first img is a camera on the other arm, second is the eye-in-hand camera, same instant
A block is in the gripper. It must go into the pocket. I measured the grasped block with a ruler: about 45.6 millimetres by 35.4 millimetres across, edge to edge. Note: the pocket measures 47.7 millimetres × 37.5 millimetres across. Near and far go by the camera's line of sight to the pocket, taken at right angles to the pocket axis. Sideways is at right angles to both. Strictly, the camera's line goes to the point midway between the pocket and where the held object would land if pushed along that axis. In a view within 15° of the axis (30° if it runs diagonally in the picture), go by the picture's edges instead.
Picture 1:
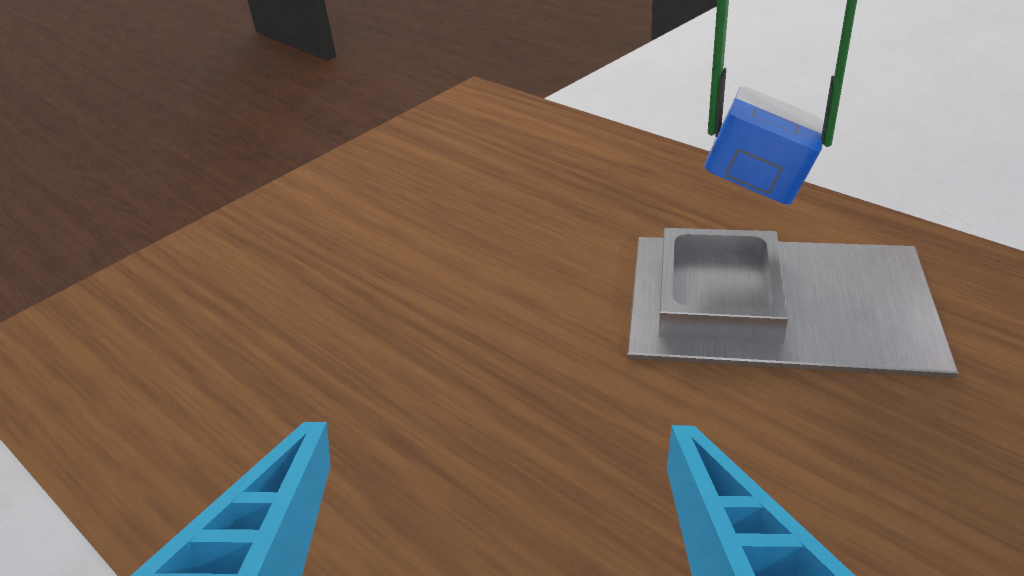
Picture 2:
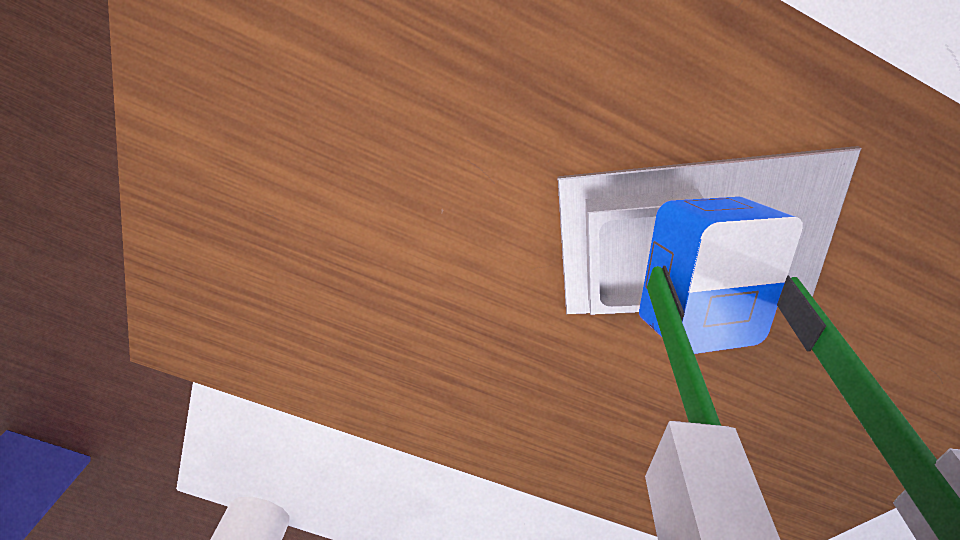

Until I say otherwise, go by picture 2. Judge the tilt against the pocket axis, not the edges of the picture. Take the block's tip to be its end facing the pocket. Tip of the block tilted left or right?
Left
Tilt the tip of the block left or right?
Right
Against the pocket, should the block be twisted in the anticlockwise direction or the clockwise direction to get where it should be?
anticlockwise
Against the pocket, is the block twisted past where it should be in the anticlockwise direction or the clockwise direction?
clockwise
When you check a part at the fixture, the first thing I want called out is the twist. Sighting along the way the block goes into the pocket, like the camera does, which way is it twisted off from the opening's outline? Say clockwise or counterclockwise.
clockwise
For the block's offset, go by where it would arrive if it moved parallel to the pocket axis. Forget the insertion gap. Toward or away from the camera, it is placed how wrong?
Too much toward the camera
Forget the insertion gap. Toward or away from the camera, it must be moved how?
Away from the camera
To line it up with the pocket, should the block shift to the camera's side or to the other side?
the other side
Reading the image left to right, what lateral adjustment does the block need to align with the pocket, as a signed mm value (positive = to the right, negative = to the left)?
-17.3 mm
